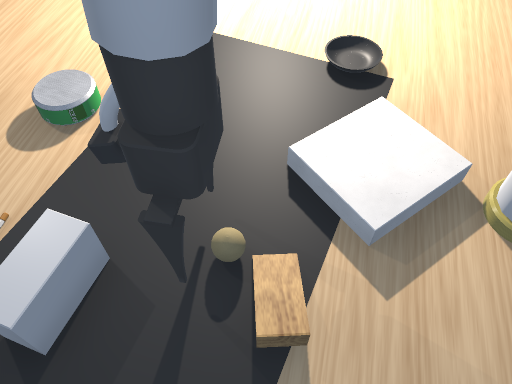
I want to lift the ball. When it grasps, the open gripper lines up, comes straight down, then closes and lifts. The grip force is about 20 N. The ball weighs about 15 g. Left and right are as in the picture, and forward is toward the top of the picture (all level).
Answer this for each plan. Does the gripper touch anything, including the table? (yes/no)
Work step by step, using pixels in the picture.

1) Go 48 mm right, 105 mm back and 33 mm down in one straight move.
Path of the gripper's tip: (198, 232) to (243, 344)
Height above the table: 31 mm to -1 mm
After 48 mm, a finger hits the ball at (228, 229).
Answer: yes
